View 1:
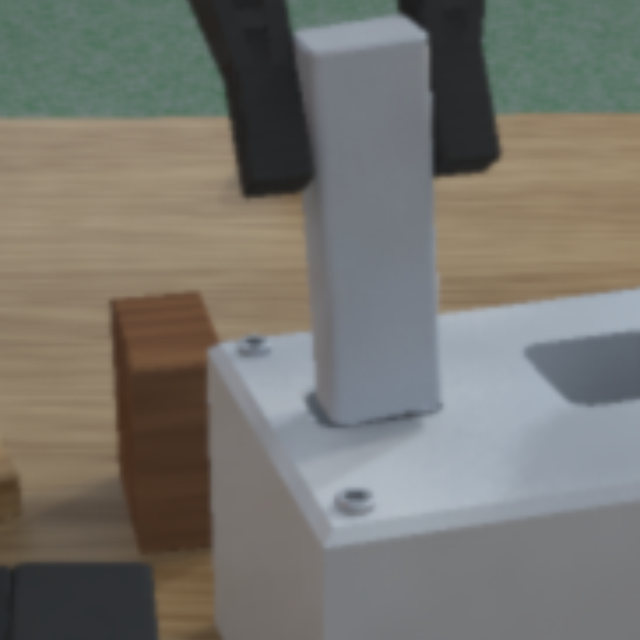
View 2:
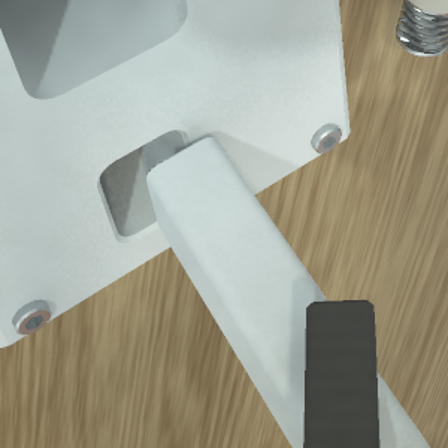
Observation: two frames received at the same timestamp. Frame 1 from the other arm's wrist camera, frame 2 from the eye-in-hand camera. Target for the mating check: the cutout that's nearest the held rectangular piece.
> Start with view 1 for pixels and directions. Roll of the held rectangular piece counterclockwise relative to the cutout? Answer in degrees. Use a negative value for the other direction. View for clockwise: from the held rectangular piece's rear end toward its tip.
0
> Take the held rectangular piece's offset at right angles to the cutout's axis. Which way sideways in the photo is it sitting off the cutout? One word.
right
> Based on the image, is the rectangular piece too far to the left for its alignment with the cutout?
No
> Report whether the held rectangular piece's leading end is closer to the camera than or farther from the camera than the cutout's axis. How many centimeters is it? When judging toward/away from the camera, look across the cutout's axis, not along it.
0.39 cm closer
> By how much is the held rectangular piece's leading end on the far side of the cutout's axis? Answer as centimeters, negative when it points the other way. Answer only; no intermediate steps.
-0.39
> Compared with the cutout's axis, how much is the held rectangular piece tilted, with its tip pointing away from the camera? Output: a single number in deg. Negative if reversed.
1
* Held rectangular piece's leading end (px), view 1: [378, 401]
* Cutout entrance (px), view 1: [370, 400]
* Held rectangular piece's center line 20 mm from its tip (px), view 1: [370, 258]
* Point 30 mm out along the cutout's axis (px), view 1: [372, 182]
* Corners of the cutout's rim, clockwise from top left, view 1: [298, 389], [414, 374], [444, 411], [323, 428]
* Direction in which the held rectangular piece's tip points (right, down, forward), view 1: [0.09, 0.88, 0.46]
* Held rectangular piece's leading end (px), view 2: [185, 181]
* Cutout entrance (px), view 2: [151, 187]
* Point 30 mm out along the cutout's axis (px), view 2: [271, 374]
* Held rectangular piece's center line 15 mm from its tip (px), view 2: [243, 270]
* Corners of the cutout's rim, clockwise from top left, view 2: [97, 174], [181, 127], [199, 199], [123, 245]
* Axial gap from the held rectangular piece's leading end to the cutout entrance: 0.17 cm
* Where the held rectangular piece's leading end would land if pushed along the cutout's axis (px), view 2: [179, 172]
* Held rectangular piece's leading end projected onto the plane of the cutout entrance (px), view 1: [378, 413]
